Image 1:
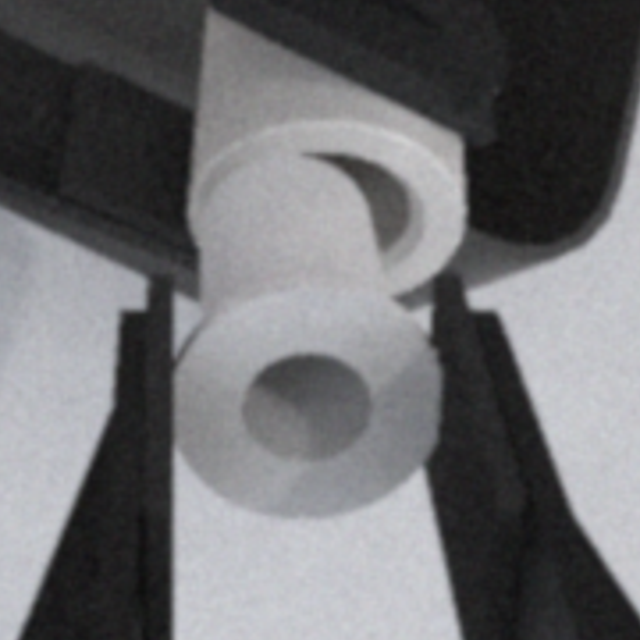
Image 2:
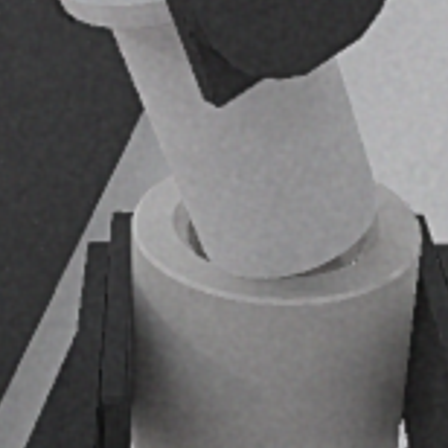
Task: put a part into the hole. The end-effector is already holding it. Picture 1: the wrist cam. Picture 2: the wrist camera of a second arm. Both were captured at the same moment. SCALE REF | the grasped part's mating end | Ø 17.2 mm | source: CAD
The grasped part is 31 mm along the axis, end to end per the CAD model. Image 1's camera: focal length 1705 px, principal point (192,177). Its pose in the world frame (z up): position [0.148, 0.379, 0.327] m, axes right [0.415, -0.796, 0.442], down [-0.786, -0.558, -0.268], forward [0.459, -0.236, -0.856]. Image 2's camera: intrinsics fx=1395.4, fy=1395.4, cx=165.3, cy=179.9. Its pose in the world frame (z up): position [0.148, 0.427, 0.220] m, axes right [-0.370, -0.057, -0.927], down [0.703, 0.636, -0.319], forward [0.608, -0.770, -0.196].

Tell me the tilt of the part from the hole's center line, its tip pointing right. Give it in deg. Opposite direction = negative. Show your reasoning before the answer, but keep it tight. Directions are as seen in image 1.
Tip at (285,231)
30 mm back along its center line: (305,399)
If it were straight, that would be at (274,483)
The difference has a component of 28.8 px right
At about 11.57 px/mm, that's 28.8 / 11.57 = 2.5 mm
Its tail end leans asin(2.5 / 30) = 5° that way, so its tip points left
=> -5
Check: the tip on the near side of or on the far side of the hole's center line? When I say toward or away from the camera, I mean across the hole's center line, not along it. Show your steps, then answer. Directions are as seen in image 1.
Image 1: tip at (285,231), hole at (325,221)
Image 2: tip at (288,215), hole at (276,220)
Let g be the gap along the axis, d the offset away from image 1's camera, and s the offset to the right in image 1
s ≈ -4.0 mm
In image 1 it looks 1.1 mm out along the axis: 0.74 g + 0.67 d + 0.01 s = 1.1
In image 2 it looks 1.2 mm across the axis (right is positive): 0.79 d - 0.62 s = 1.2
Solving: g = 3.0 mm, d = -1.6 mm
=> near side
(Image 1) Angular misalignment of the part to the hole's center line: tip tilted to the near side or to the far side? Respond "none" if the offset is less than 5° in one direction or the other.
far side
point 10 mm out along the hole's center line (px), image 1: (324,296)
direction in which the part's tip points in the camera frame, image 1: [-0.01, -0.44, 0.90]
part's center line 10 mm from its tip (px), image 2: (258,132)
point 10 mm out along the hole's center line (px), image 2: (280,129)
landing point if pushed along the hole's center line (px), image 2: (287,244)
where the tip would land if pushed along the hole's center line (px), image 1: (286,209)
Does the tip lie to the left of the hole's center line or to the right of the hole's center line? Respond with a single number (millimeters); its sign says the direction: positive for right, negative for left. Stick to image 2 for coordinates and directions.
1.2
